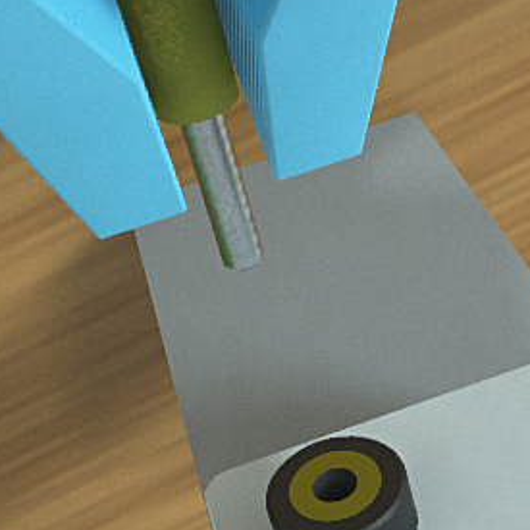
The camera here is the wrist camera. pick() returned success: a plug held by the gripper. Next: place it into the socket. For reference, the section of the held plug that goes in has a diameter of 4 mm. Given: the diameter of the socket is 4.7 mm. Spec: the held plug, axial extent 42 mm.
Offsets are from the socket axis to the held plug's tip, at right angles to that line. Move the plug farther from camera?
No

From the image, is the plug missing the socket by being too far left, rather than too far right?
Yes

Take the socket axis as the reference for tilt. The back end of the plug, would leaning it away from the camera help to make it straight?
Yes
